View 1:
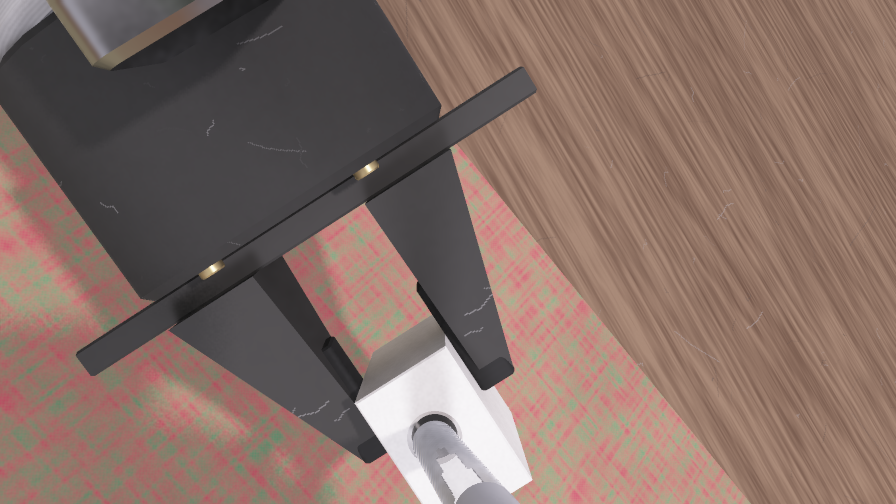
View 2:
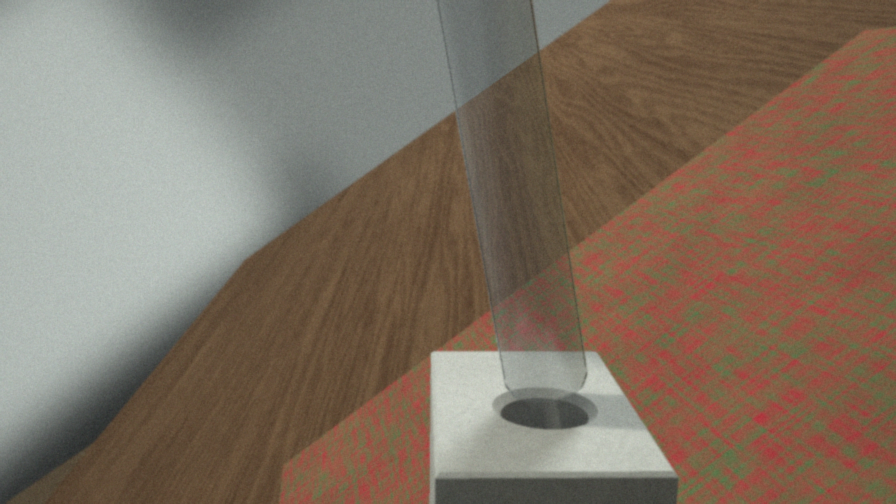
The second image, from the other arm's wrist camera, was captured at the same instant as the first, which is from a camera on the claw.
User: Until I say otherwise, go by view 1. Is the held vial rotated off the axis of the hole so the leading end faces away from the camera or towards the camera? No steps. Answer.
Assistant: Away

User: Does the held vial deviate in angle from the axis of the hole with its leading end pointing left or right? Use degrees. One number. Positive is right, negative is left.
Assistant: -8
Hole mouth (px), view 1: [434, 438]
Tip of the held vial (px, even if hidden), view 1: [433, 442]
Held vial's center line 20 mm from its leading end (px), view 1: [450, 465]
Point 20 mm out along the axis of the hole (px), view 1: [434, 475]
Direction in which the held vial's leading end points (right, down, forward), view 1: [-0.16, 0.04, 0.99]
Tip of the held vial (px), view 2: [547, 385]
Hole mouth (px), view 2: [544, 407]
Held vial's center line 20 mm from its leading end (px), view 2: [516, 201]
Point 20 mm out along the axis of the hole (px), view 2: [552, 220]
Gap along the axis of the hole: 2.4 mm
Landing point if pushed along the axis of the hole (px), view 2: [546, 407]
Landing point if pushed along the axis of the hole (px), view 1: [433, 438]
